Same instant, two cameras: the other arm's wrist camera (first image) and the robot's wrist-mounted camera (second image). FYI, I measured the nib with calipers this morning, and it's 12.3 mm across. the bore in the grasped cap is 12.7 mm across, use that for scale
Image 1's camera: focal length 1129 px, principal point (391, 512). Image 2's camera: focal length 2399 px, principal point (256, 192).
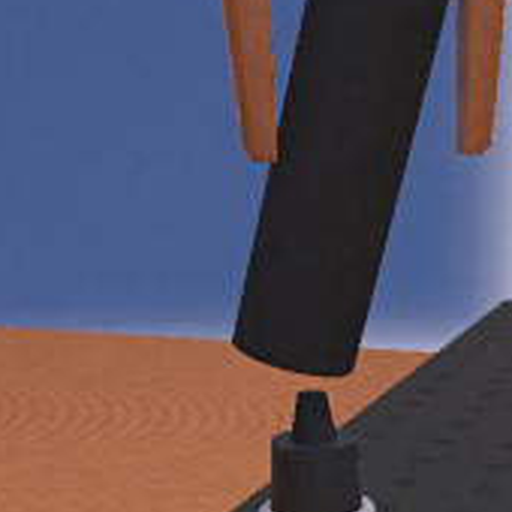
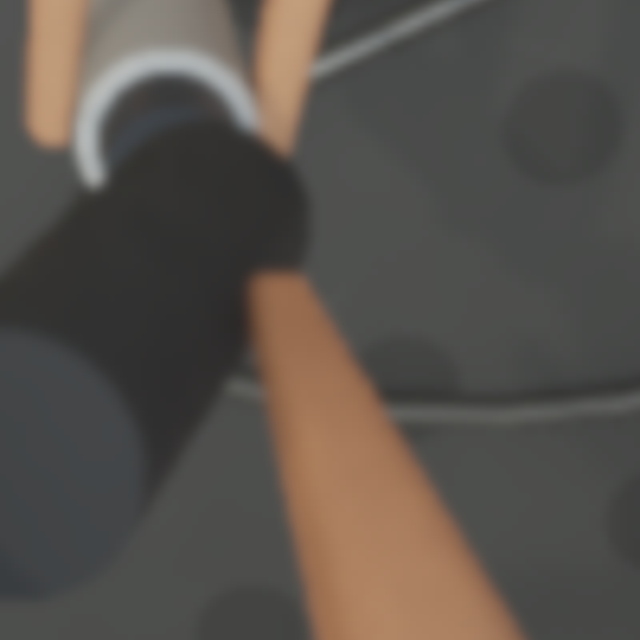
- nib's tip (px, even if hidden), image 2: (177, 198)
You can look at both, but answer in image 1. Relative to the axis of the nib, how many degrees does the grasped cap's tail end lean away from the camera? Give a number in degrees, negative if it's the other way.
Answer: -2
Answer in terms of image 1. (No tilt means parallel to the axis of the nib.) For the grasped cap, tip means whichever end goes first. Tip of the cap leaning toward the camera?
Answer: No
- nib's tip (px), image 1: (311, 393)
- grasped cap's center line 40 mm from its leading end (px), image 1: (372, 21)
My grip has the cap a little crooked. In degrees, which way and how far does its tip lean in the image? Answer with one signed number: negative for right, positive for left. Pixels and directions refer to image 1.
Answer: 16°
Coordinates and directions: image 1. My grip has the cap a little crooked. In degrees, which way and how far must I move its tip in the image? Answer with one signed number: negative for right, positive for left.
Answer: -16°
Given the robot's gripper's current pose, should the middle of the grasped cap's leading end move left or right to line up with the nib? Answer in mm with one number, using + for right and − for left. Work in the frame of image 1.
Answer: 2.2
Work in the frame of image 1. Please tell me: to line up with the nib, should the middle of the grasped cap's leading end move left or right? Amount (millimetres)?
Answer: right, 2.2 mm
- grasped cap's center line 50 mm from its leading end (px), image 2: (25, 442)
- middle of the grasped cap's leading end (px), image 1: (292, 356)
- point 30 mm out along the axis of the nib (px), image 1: (300, 145)
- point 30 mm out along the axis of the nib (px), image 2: (200, 344)
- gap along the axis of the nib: 4.8 mm
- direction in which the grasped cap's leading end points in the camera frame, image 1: [-0.26, 0.90, 0.34]
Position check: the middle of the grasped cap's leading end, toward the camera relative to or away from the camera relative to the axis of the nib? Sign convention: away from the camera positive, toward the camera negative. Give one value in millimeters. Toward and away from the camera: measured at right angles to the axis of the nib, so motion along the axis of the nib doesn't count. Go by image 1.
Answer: -0.3
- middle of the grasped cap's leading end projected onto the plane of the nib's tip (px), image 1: (294, 394)
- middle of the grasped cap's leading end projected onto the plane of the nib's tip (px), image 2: (206, 198)
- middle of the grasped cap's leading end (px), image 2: (210, 218)
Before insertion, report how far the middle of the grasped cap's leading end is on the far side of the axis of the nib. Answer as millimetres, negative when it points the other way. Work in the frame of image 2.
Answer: 0.3
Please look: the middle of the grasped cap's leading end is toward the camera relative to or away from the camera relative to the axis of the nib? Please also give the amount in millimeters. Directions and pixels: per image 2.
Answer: away, 0.3 mm
